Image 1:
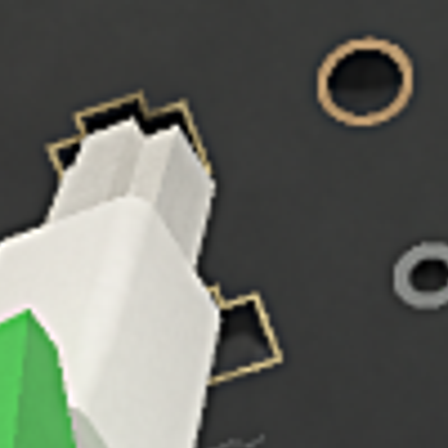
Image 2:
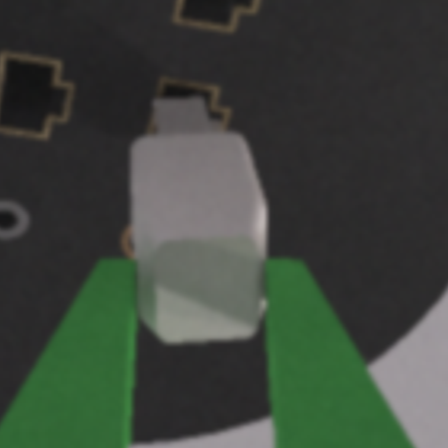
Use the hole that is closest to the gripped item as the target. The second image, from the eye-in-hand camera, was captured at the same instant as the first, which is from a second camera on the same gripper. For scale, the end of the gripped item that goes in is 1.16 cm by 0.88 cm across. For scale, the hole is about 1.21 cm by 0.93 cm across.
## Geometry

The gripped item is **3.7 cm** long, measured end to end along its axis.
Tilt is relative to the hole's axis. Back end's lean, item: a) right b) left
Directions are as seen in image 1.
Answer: b
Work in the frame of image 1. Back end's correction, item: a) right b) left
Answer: a
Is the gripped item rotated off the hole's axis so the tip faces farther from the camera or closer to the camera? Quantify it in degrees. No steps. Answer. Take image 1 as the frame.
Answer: Closer, 1.1 degrees
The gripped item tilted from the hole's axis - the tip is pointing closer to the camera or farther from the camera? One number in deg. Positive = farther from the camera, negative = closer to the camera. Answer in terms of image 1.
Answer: -1.1
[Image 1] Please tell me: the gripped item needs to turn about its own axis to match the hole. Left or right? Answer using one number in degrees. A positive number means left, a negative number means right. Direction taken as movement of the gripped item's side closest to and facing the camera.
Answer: -11.5
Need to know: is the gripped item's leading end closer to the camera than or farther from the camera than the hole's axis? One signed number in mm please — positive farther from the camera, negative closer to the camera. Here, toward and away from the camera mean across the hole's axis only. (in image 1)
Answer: -0.1
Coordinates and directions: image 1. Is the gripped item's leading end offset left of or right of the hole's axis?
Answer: Right
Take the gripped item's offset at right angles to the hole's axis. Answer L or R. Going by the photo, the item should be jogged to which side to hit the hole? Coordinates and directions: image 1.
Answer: L
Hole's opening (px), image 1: (130, 160)
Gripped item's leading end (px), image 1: (140, 175)
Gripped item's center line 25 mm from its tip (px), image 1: (80, 366)
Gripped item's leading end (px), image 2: (179, 138)
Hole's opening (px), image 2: (180, 121)
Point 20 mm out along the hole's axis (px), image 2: (180, 226)
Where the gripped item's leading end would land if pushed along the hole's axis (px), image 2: (179, 125)
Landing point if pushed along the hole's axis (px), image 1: (137, 158)
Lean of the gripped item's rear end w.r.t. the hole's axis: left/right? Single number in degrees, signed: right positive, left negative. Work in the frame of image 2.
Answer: 4.7
